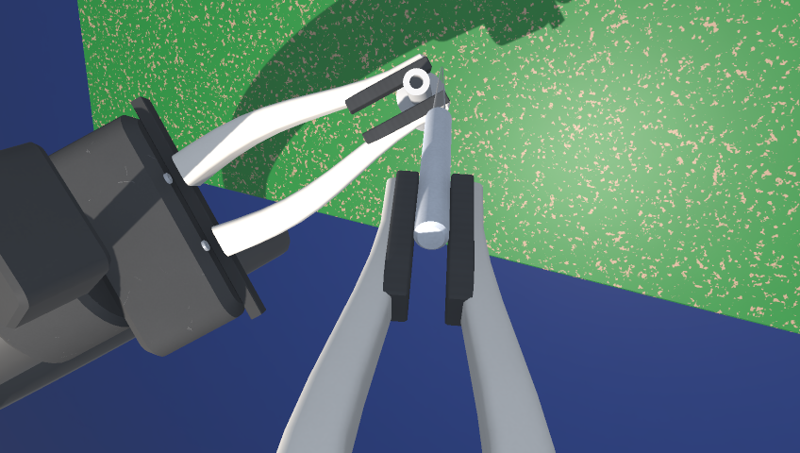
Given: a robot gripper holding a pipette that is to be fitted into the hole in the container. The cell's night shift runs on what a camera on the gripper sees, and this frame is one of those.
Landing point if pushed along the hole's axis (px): (441, 71)
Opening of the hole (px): (416, 81)
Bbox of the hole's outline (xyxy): [409, 74, 423, 88]
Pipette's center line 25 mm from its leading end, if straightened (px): (441, 55)
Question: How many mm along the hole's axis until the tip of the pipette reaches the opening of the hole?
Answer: Hard to tell from nearly end-on: probably 0 to 13 mm. A side view would settle it.
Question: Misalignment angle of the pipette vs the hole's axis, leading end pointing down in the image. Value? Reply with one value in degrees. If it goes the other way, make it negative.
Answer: -30
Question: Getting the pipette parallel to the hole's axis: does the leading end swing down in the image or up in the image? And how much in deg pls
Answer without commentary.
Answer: 30 degrees down
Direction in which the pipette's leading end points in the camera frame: [0.08, -0.59, 0.80]
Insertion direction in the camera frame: [0.07, -0.10, 0.99]
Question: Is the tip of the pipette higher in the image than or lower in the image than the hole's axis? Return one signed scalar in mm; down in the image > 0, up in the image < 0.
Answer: -4.3
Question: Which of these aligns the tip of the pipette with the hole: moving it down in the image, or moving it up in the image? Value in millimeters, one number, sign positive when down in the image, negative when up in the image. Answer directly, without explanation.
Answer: 4.3
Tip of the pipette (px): (441, 67)
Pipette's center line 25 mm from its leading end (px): (440, 93)
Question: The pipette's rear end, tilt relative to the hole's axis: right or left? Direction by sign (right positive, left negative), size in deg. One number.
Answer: -1
